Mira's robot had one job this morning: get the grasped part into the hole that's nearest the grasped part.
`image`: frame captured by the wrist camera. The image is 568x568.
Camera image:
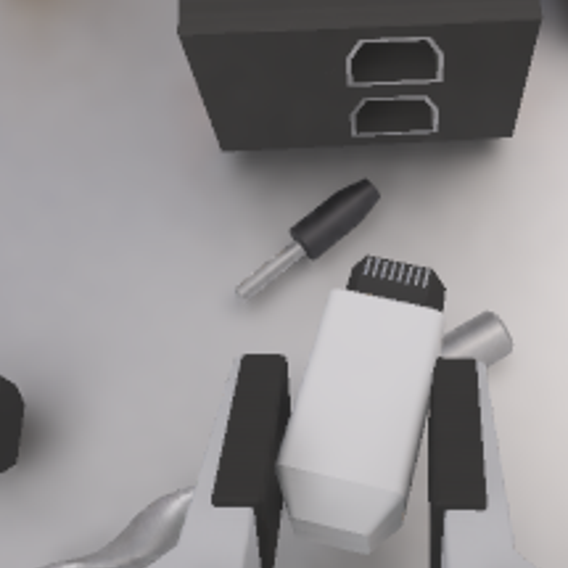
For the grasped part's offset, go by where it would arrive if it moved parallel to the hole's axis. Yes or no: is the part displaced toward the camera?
No
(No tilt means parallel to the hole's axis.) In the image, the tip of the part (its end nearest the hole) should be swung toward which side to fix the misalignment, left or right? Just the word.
left
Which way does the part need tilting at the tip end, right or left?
Left
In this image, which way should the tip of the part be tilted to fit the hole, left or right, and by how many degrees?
Left, 16.4 degrees
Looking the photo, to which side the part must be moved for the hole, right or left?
Right
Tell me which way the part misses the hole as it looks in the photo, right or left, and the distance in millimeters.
Left, 2.0 millimeters
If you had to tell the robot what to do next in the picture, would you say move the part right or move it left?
I'd say move it right.
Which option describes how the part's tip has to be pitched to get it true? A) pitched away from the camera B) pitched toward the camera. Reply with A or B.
B
